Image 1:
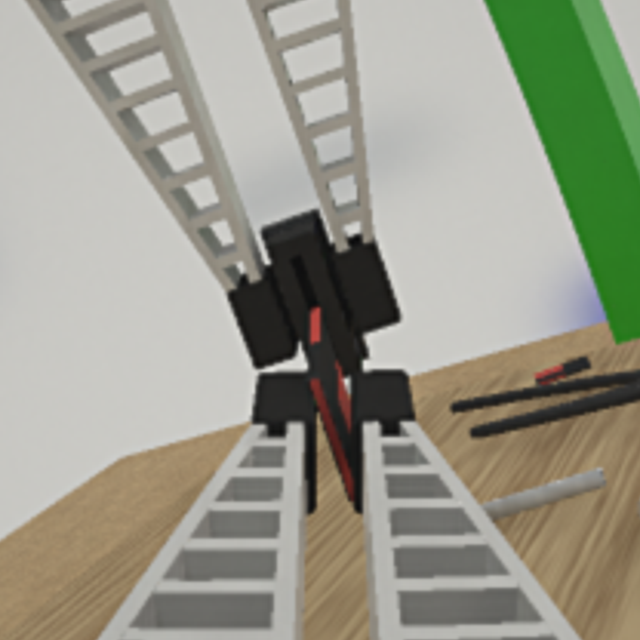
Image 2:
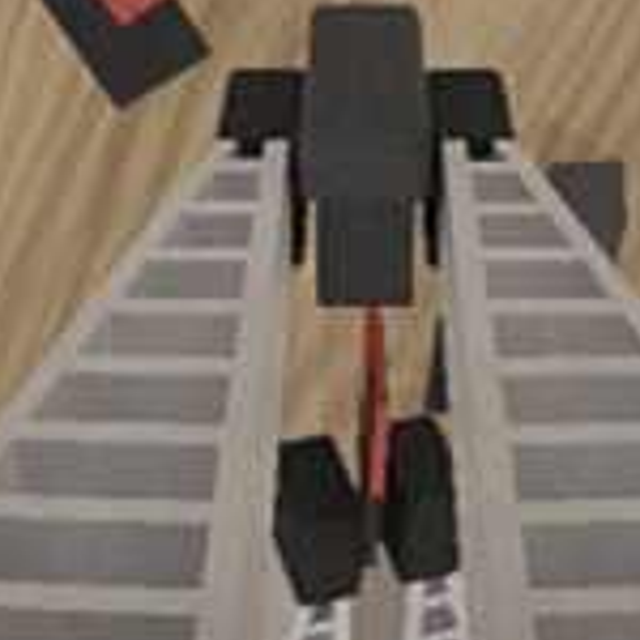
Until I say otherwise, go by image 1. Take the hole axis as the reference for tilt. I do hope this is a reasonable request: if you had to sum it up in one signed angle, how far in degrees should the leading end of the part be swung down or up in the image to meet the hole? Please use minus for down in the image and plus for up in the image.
-8°

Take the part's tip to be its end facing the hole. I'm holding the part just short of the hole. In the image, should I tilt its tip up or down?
Down

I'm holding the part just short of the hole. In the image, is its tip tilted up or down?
Up

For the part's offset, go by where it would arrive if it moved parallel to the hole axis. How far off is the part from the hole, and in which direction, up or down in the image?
6 mm down

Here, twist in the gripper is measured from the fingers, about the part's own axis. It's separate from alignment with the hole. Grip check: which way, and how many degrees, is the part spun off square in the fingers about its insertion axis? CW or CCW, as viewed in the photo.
CCW 16°

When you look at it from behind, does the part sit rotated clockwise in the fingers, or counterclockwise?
counterclockwise

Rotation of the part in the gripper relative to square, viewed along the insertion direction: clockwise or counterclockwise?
Counterclockwise

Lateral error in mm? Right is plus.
4 mm

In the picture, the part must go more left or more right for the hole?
More left
